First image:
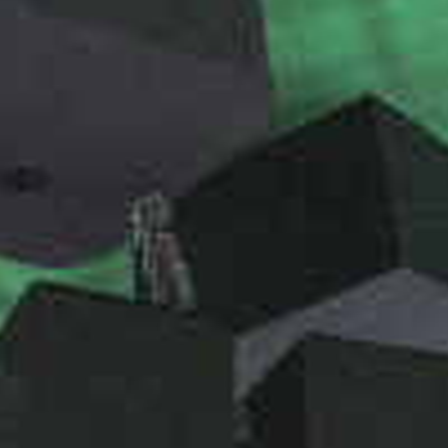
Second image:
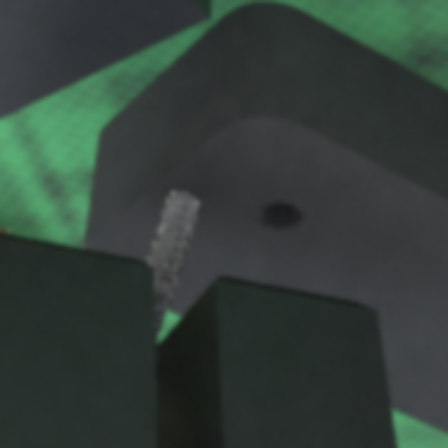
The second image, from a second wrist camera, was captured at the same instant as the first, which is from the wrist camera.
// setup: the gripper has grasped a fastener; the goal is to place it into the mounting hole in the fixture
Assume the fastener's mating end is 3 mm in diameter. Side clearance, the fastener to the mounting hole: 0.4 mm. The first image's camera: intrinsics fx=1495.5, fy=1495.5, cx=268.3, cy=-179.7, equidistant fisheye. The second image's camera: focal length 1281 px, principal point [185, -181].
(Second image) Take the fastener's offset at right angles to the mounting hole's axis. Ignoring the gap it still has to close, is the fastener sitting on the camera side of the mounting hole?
Yes
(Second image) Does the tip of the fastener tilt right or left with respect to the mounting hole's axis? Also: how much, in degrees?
right, 10.5 degrees
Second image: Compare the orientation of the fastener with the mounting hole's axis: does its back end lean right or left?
left
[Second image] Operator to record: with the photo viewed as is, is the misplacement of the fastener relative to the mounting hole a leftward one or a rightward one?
Leftward
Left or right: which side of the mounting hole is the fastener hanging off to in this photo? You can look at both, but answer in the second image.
left
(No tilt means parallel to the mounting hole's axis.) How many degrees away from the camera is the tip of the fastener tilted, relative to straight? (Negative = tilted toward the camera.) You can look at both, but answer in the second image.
8.5°
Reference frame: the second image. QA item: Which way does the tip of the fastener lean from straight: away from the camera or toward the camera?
The tip leans 8.5° away from the camera.
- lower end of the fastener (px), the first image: [145, 203]
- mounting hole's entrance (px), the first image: [23, 183]
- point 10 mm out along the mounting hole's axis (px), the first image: [28, 307]
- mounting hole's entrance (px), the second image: [280, 217]
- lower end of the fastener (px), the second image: [183, 203]
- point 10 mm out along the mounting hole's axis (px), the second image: [280, 321]
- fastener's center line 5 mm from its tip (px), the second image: [169, 246]
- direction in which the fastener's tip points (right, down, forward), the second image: [0.24, -0.48, 0.85]
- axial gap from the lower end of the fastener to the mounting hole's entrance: 0.9 mm
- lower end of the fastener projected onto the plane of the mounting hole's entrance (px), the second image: [184, 194]
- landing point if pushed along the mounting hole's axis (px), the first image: [144, 192]
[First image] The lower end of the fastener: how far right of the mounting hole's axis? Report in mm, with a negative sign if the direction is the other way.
+8.8
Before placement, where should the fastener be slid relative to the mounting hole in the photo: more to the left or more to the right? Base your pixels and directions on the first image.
It should be slid more to the left.
